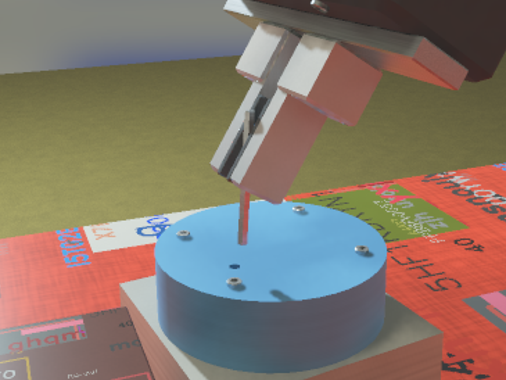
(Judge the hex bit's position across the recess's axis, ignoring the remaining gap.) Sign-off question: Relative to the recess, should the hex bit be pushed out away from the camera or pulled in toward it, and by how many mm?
Out away from the camera, 2.0 mm
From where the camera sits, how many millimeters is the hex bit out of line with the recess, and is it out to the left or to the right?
2.4 mm, to the right
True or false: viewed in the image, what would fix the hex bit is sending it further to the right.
False
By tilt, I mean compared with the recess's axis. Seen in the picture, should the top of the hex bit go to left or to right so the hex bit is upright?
left
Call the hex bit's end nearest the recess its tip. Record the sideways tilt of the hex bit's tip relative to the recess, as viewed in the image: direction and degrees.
Left, 4°
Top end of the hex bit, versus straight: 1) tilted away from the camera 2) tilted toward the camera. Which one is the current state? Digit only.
1
